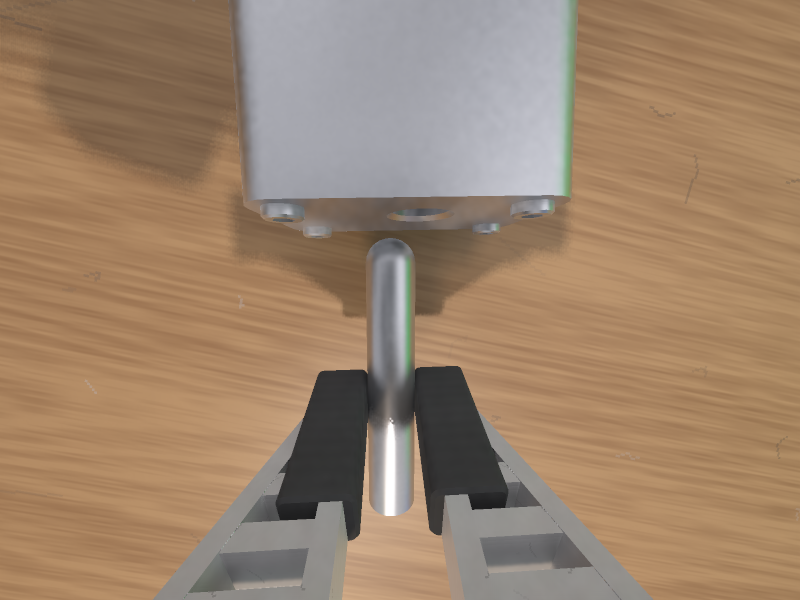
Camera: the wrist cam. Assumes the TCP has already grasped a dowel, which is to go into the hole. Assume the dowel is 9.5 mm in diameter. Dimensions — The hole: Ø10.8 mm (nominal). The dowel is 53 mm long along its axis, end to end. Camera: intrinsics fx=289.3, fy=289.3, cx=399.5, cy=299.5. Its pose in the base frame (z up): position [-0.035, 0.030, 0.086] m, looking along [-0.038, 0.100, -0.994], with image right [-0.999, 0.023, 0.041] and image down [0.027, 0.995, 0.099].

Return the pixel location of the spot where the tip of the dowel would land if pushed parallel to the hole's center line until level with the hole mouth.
[389, 216]
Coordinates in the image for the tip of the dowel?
[390, 238]
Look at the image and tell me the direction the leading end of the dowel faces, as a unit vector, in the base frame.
[-0.02, -1.00, 0.02]
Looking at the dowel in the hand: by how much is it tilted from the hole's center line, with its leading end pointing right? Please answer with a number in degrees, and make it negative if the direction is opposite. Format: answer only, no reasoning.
1
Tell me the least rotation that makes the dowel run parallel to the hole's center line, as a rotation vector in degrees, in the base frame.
[1, 0, 1]
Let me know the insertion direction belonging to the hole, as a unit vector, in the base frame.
[0.00, -1.00, 0.00]
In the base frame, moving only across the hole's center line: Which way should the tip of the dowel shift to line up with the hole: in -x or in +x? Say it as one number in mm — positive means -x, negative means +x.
6
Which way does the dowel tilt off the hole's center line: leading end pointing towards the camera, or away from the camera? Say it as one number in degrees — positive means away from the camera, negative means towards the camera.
-1
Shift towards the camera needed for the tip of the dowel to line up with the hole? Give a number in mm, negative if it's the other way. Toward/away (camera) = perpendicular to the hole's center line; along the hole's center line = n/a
0
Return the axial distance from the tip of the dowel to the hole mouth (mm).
4 mm
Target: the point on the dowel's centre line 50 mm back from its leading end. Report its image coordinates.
[391, 481]
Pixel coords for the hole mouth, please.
[420, 215]
